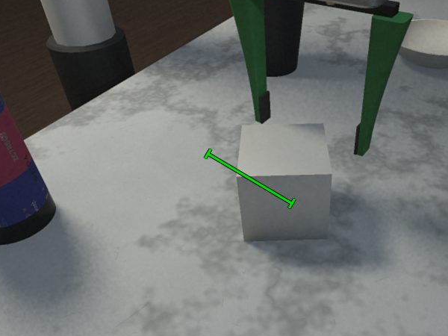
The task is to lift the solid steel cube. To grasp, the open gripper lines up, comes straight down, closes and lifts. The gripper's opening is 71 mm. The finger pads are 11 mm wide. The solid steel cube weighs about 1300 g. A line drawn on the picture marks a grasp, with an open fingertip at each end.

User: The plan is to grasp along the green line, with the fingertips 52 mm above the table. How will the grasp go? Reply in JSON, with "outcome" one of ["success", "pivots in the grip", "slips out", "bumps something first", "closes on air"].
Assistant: {"outcome": "slips out"}
